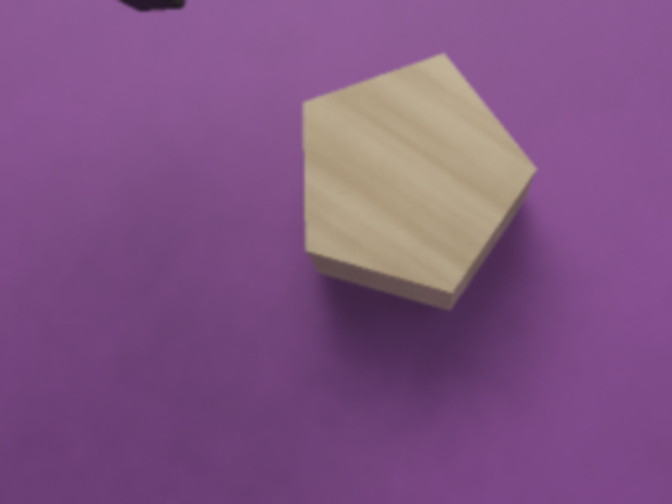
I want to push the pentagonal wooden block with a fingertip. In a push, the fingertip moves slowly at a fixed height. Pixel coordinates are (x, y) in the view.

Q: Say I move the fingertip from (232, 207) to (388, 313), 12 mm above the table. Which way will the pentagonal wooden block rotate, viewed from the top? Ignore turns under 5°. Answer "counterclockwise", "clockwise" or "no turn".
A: counterclockwise
